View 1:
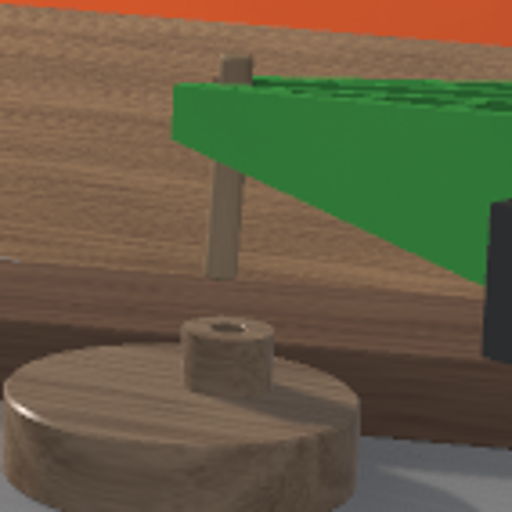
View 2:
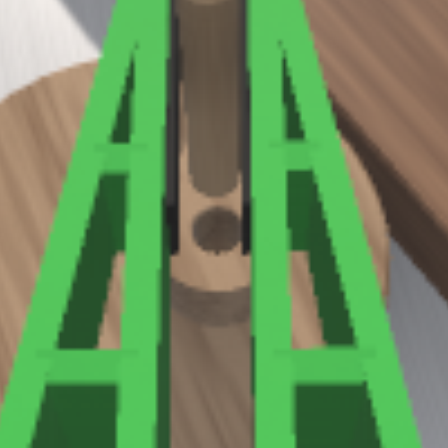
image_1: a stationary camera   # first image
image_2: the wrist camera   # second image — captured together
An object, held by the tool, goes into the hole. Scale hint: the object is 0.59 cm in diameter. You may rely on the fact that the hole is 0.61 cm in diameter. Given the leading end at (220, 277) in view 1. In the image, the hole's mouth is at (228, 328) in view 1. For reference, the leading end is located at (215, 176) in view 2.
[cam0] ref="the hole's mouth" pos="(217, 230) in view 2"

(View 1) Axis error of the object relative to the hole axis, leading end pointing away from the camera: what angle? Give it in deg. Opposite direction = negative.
1.7
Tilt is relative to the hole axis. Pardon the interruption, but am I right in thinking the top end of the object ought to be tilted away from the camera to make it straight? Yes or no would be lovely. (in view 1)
Yes
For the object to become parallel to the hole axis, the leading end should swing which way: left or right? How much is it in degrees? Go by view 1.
right, 1.8 degrees
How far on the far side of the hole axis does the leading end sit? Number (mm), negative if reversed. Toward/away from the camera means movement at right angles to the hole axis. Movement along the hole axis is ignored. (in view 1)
1
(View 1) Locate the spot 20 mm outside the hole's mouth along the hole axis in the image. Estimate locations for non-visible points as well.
(233, 218)
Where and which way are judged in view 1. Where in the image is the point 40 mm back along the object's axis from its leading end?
(236, 56)
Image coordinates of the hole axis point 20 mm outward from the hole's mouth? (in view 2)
(214, 145)
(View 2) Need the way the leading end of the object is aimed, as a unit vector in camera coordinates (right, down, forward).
[0.01, 0.56, 0.83]
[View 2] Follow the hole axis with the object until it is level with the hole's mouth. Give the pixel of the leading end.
(216, 213)
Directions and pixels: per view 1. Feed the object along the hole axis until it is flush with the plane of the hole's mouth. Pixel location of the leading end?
(217, 325)
